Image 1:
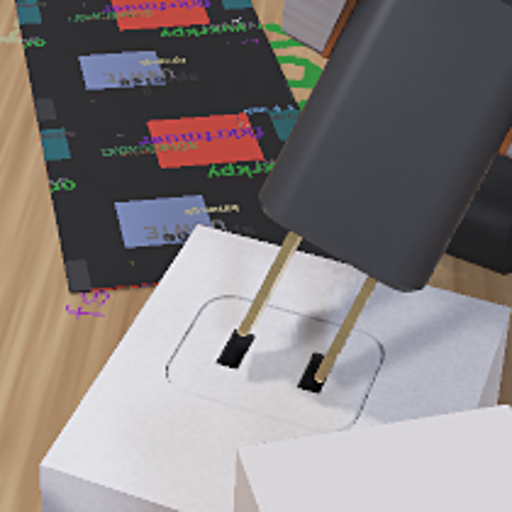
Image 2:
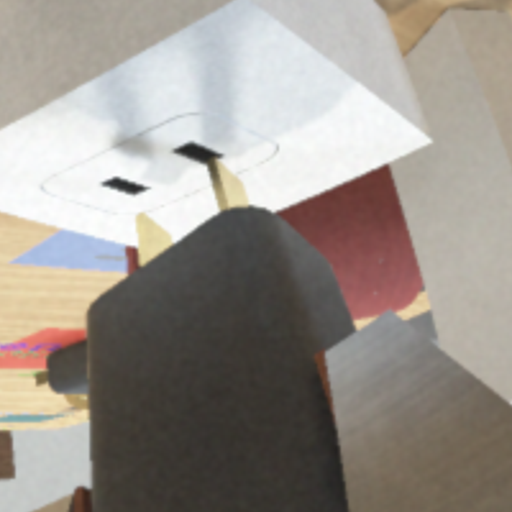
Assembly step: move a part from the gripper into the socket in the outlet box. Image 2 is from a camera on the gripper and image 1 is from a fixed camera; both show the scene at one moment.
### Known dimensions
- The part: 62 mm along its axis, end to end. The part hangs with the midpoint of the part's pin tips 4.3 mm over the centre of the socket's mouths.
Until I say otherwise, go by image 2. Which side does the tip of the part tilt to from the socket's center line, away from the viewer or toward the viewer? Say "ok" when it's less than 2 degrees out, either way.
Away
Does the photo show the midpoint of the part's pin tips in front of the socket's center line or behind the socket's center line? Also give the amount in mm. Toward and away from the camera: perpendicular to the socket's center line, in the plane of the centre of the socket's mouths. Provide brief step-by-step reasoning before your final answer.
Image 2: tip at (188, 198), socket at (160, 170)
Image 1: tip at (283, 353), socket at (275, 360)
Let g be the gap along the axis, d the offset away from image 2's camera, and s the offset to the right in image 2
s ≈ 3.0 mm
In image 2 it looks 4.4 mm out along the axis: 0.92 g + 0.39 d - 0.01 s = 4.4
In image 1 it looks 1.1 mm out along the axis: 0.75 g - 0.44 d - 0.5 s = 1.1
Solving: g = 4.2 mm, d = 1.3 mm
Answer: Behind, 1.3 mm
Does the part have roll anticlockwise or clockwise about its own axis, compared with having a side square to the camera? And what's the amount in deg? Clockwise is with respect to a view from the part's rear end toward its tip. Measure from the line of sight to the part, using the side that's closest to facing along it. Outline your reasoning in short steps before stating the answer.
Across its tip, its midline runs from (149, 227) to (228, 167)
Square to the camera, that would run from (137, 209) to (238, 186)
So it's rolled about 30° anticlockwise
Answer: Anticlockwise, 30 degrees
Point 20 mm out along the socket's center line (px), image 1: (282, 253)
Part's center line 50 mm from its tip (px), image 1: (441, 52)
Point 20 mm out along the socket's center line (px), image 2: (184, 310)
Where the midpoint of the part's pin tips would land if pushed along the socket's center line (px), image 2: (182, 170)
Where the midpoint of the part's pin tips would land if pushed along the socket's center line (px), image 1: (281, 375)
